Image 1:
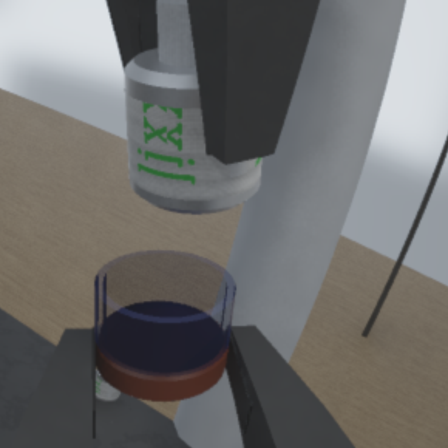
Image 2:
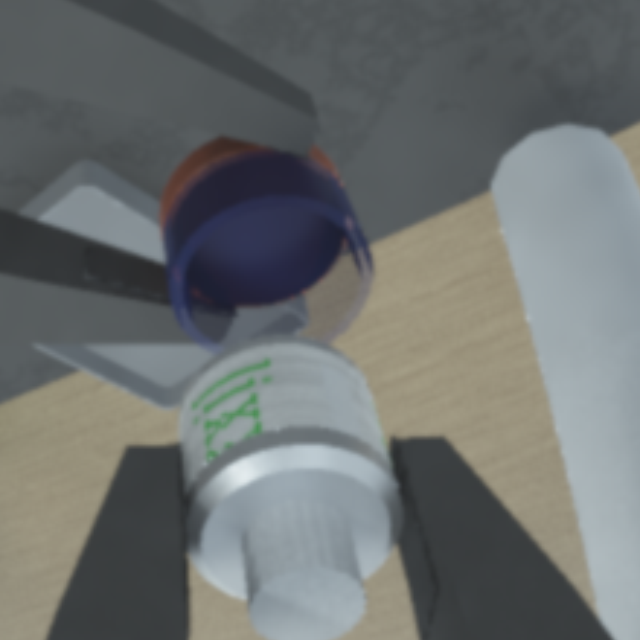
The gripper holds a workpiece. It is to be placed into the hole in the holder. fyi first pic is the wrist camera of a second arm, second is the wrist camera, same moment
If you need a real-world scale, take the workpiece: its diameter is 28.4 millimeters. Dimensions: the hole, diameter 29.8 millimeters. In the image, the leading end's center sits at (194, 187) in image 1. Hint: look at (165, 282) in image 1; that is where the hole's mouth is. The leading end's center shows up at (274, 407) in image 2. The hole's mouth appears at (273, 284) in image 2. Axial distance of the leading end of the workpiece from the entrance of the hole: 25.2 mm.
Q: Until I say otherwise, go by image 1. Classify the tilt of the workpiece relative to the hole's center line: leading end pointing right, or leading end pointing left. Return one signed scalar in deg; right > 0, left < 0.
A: 2.7
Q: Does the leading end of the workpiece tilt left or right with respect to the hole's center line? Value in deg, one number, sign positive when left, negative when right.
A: -2.7
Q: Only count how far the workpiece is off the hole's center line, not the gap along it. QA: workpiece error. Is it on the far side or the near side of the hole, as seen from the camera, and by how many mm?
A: Near side, 1.3 mm
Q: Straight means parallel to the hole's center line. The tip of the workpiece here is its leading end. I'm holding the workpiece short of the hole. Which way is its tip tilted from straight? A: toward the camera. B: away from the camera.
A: B
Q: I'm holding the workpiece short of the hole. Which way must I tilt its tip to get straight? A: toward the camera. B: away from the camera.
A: A
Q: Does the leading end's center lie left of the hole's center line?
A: No
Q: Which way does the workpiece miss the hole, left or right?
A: right
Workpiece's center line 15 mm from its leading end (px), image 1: (195, 122)
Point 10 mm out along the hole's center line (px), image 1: (167, 245)
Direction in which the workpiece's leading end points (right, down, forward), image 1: [0.07, 0.87, 0.49]
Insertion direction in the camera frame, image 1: [0.01, 0.91, 0.41]
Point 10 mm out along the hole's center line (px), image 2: (283, 321)
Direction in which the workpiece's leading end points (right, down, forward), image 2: [-0.02, -0.47, 0.88]
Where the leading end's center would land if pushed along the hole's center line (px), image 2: (249, 306)
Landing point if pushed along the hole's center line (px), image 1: (187, 286)
